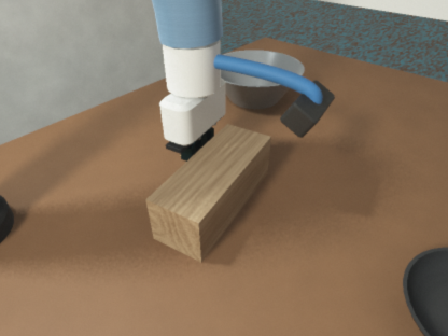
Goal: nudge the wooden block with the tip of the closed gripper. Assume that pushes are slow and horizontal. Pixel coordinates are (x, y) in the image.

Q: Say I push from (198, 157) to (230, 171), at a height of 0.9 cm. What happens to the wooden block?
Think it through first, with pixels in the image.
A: In the image, it goes mostly right.
The center of mass is at (216, 184). Projected to the push's height, it's at (216, 196).
The push's line passes above the center of mass.
Pushing right, above the center of mass, turns it clockwise.
Answer: It slides, and turns clockwise by about 20° (seen from above).
